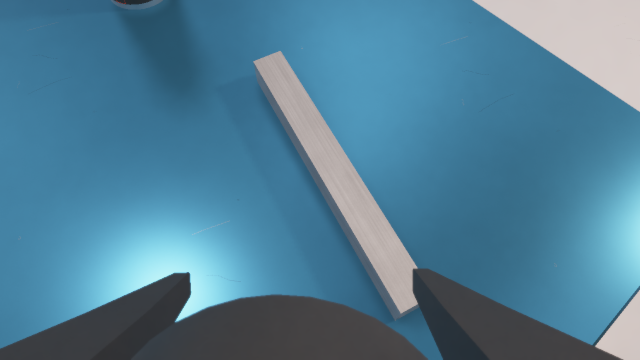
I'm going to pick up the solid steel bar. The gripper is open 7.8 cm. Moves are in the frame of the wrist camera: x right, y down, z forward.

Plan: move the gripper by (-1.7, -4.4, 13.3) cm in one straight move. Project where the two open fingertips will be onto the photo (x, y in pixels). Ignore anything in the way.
(223, 167) and (343, 165)

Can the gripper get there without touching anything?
No.
